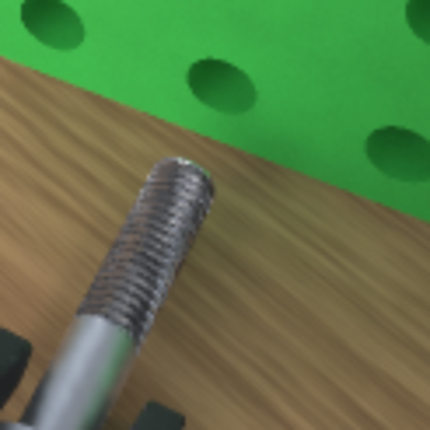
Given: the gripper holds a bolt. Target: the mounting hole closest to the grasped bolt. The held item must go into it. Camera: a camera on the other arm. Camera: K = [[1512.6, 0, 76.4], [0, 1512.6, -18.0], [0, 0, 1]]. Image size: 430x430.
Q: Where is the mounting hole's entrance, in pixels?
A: (221, 86)

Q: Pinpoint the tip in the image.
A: (185, 180)

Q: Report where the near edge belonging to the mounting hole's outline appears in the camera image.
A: (233, 64)

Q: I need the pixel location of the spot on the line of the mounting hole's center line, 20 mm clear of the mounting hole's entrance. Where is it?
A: (179, 164)

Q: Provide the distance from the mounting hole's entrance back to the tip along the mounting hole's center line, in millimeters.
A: 19 mm

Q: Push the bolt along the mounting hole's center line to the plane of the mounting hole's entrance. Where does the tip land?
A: (225, 105)

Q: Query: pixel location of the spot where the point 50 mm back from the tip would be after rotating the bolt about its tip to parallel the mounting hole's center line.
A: (60, 415)

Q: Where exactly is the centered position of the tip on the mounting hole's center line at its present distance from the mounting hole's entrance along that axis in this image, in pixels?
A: (181, 161)

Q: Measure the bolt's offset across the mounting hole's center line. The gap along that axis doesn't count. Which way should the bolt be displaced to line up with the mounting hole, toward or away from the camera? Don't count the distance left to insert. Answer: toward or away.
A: toward

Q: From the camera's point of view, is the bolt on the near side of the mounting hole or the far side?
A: The far side.

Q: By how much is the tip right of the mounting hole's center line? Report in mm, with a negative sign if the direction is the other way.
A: 2
